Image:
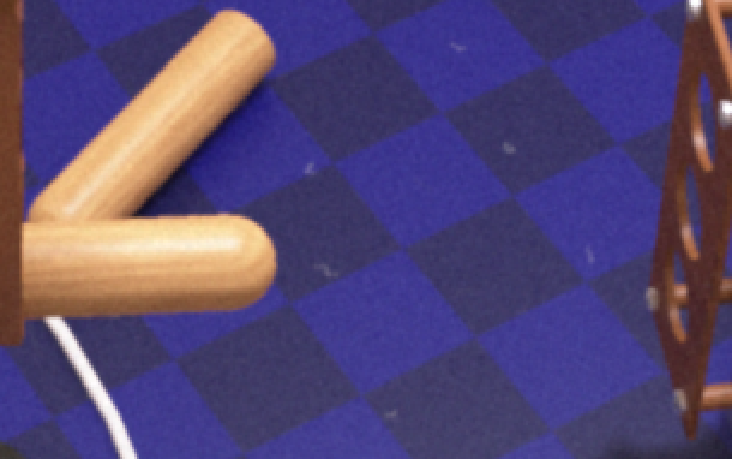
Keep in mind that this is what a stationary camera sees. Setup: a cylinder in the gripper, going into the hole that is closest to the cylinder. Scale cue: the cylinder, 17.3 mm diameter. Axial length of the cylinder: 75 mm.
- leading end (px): [275, 261]
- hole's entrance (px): [688, 209]
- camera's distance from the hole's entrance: 53.8 cm
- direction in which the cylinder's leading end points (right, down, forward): [1.00, -0.05, 0.08]
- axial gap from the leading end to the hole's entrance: 77.0 mm
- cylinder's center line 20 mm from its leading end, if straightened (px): [165, 273]
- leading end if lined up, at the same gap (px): [275, 256]
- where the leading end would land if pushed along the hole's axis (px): [687, 213]
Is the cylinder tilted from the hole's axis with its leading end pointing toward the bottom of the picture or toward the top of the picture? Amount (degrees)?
4° down
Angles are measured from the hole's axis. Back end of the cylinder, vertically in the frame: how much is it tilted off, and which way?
4°, up
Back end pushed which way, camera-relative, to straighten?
Toward the camera.
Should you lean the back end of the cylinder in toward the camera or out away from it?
toward
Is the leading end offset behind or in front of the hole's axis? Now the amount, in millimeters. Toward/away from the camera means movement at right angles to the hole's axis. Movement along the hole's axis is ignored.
1.7 mm behind
